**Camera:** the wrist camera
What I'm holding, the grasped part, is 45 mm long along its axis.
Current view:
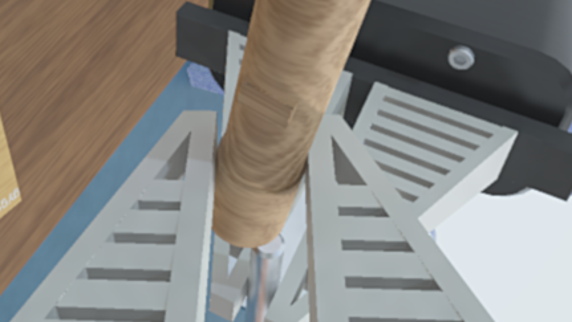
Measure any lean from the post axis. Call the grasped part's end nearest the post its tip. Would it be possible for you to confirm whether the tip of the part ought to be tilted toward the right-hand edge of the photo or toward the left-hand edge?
It ought to be tilted toward the right-hand edge.
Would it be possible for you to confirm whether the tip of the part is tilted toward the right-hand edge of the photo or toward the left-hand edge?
It is tilted toward the left-hand edge.
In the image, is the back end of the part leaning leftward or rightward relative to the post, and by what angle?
Rightward, 8°
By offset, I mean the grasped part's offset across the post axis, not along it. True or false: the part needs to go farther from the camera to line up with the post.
True
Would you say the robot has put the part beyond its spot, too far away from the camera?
No
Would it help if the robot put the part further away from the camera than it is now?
Yes
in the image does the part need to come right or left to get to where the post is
right
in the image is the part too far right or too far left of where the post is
too far left
